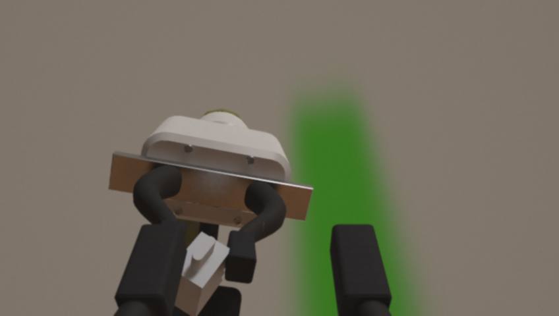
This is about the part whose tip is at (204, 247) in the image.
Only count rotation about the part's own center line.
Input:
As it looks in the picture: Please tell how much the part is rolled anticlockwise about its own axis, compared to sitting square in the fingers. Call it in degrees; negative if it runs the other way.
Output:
-26
